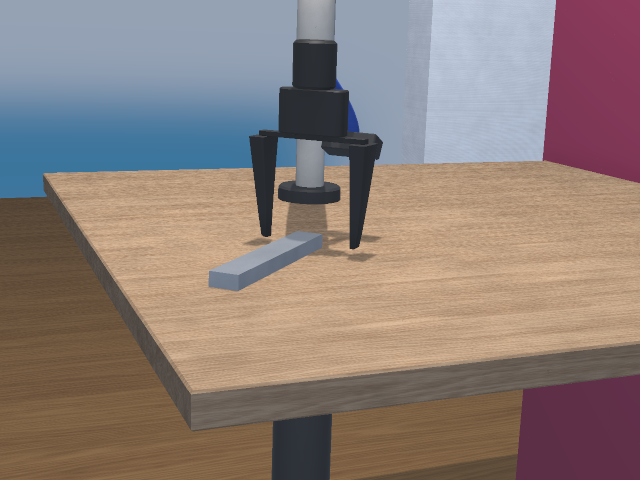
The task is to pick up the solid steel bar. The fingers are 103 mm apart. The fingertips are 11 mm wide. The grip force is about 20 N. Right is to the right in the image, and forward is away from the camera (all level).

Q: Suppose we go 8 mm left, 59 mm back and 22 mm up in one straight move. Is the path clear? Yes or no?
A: Yes
